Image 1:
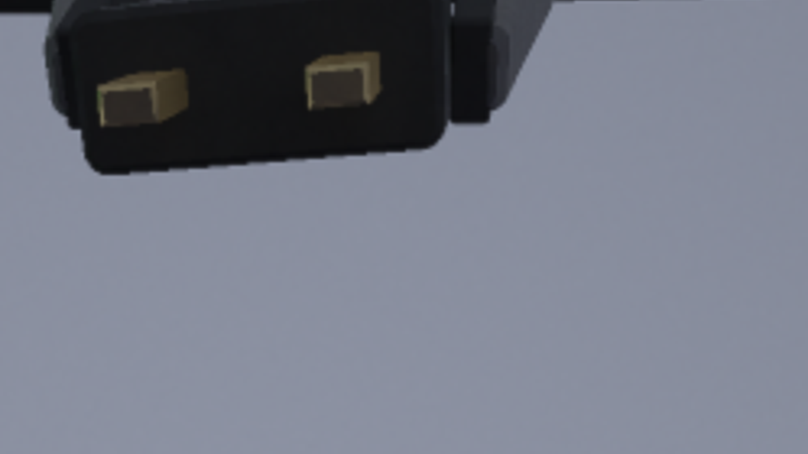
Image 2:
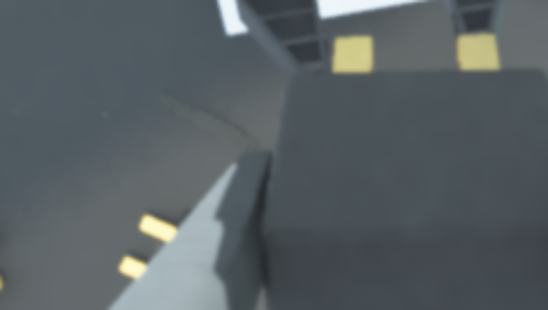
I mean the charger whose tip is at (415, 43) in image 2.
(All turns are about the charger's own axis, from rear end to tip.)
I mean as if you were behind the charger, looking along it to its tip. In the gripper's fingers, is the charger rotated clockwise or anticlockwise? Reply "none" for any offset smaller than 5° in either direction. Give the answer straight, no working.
none
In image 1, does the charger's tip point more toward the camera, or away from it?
Toward
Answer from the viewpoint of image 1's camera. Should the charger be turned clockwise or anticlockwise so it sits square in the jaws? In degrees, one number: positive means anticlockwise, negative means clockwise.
-4
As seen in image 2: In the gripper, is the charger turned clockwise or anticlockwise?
Clockwise
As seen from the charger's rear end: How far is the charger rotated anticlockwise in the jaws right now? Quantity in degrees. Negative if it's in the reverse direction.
-4
